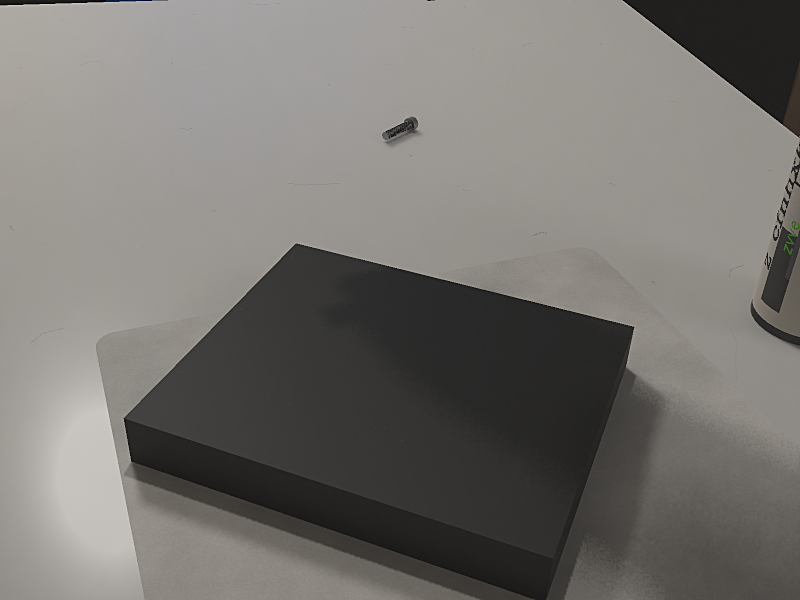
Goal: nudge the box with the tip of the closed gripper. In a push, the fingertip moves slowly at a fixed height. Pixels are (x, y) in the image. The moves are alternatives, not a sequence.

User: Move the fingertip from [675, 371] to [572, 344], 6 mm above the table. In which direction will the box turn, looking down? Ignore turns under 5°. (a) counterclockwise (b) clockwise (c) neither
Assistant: a

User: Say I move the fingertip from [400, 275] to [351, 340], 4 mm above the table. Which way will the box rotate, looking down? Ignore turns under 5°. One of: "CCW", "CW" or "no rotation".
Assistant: CCW

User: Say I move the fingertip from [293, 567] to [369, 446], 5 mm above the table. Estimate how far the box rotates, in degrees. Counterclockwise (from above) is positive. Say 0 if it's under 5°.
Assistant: 0

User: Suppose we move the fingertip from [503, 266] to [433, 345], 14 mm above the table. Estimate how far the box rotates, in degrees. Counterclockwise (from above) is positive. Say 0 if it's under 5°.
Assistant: 0

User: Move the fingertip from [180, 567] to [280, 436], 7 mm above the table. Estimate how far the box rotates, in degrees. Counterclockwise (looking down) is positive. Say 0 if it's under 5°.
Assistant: -12

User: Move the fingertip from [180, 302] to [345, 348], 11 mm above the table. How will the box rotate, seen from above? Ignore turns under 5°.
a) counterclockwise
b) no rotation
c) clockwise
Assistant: c

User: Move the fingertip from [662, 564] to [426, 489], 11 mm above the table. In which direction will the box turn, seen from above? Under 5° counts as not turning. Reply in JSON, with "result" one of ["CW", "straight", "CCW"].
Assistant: {"result": "CW"}

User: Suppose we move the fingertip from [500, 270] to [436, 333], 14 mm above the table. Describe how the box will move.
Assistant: It slides along with almost no turn.

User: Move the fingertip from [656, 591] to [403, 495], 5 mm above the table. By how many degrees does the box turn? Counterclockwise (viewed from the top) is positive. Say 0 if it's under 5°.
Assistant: -25

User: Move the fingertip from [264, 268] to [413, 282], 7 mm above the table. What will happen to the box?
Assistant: It slides, and turns clockwise by about 25° (seen from above).

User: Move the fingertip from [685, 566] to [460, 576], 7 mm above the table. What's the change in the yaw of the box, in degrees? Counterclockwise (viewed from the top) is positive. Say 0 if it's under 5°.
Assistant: -20
